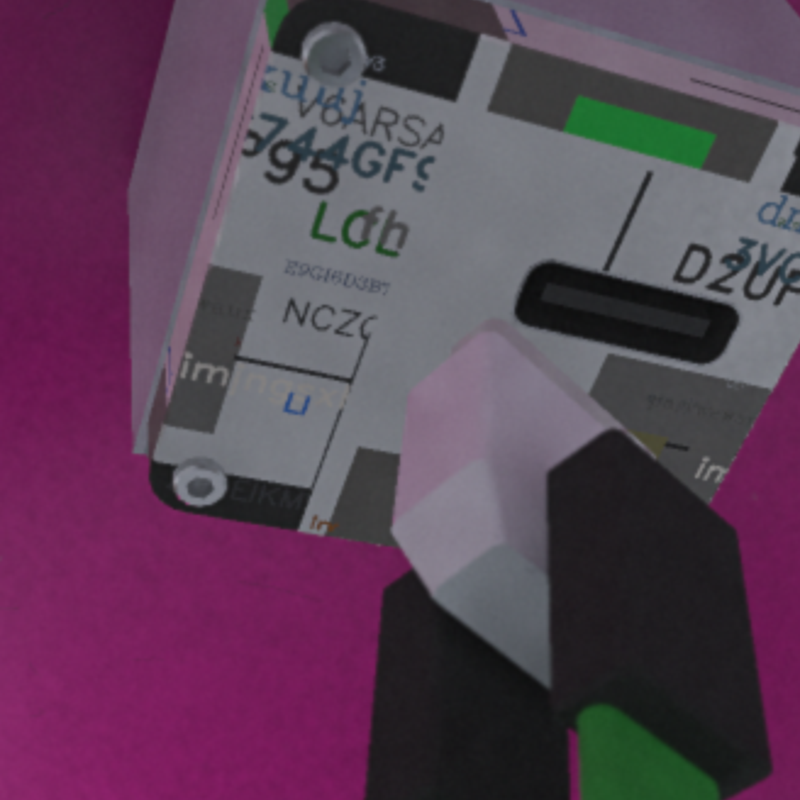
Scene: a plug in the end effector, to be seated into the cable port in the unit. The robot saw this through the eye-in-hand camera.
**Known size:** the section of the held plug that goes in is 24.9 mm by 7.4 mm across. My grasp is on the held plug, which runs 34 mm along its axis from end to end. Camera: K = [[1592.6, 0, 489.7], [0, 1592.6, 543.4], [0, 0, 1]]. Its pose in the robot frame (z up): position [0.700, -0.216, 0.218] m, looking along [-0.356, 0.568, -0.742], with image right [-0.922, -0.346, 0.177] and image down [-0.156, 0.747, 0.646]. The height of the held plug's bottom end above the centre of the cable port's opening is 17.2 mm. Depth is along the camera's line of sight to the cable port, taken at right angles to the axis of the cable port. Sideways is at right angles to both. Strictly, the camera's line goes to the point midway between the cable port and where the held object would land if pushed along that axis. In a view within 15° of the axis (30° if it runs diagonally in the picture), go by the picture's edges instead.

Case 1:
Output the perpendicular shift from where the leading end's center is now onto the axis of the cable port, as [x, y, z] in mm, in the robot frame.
[-11.4, -3.1, 0.0]
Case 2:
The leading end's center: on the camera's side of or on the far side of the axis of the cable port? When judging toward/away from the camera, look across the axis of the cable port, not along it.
camera's side
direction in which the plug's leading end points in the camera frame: [0.03, -0.63, 0.78]
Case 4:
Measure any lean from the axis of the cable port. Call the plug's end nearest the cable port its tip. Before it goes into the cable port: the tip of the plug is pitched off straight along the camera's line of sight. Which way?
Away from the lens
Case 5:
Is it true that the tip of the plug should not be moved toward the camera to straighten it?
No
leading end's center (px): [555, 410]
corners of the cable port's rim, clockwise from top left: [535, 257], [746, 308], [715, 367], [507, 321]
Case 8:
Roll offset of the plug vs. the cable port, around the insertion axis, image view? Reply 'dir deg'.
cw 25.3
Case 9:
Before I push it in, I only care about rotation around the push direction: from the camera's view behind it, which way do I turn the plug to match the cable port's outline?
Counterclockwise
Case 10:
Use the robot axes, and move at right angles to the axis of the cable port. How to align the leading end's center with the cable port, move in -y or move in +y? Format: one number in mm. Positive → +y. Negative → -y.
-3.1
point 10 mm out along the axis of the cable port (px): [651, 366]
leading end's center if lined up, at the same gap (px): [669, 406]
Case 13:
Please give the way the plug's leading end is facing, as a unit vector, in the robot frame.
[-0.20, -0.04, -0.98]
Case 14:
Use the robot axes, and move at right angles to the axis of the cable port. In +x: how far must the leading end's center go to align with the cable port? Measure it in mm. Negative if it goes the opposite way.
-11.4
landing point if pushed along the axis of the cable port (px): [522, 317]
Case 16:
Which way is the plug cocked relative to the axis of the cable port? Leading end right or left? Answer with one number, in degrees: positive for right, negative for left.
10.3
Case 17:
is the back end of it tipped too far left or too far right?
left
